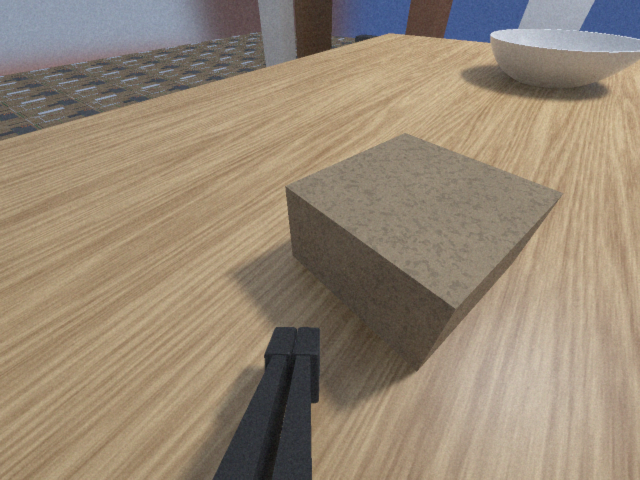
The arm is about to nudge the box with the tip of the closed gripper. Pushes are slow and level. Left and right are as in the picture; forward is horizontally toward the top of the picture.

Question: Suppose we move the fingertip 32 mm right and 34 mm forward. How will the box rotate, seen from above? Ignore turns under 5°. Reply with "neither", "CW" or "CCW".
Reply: neither

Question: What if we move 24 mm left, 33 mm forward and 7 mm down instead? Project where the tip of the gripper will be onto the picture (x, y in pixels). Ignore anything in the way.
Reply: (252, 288)

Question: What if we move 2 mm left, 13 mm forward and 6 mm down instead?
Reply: (294, 325)

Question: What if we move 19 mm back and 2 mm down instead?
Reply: (294, 404)

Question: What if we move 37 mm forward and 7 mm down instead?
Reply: (302, 282)

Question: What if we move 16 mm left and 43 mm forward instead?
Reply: (269, 264)
